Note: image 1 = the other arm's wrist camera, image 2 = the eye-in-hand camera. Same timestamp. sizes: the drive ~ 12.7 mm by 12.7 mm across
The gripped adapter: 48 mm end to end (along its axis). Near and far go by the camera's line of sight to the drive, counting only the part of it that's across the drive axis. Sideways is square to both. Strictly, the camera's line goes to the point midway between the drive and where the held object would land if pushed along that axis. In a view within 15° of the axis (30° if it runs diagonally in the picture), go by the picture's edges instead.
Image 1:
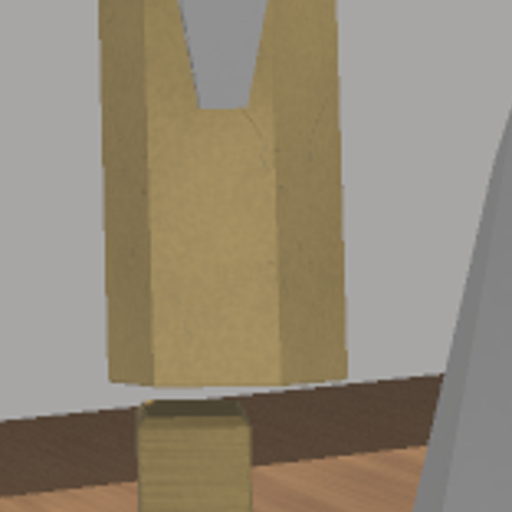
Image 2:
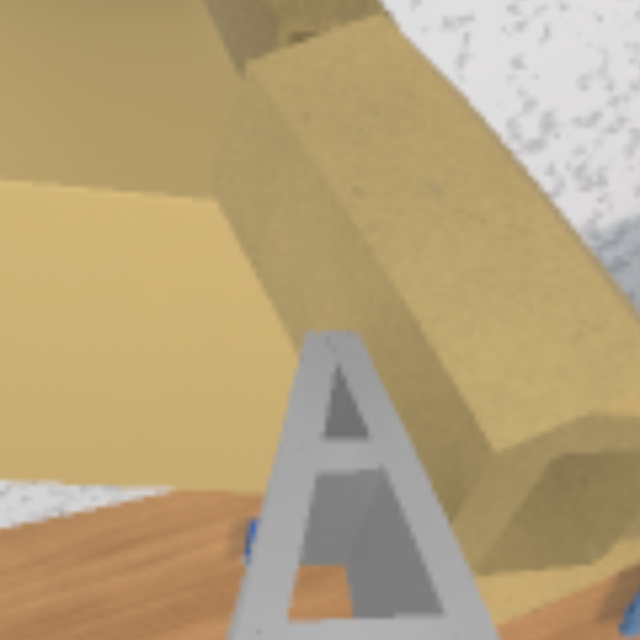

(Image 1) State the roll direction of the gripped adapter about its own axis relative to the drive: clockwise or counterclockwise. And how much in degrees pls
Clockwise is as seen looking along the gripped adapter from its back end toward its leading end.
8 deg clockwise

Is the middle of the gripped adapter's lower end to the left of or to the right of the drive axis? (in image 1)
right

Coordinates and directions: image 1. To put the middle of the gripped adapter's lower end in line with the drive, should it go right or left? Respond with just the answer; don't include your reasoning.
left

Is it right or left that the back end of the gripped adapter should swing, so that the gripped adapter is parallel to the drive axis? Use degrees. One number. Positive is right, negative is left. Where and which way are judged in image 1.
0

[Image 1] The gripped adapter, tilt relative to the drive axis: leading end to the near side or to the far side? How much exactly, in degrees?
7 deg to the near side

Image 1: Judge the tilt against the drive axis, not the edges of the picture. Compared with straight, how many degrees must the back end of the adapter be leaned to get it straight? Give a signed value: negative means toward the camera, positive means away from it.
-7°
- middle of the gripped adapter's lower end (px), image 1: [225, 381]
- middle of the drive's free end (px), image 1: [191, 408]
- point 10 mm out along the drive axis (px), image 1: [189, 322]
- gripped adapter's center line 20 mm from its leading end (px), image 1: [221, 207]
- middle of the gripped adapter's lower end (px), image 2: [334, 133]
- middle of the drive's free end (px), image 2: [333, 81]
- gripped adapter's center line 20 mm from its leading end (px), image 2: [423, 262]
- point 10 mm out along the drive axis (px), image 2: [364, 138]
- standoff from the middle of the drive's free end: 3 mm
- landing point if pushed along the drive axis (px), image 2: [325, 116]
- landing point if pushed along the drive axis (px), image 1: [226, 407]
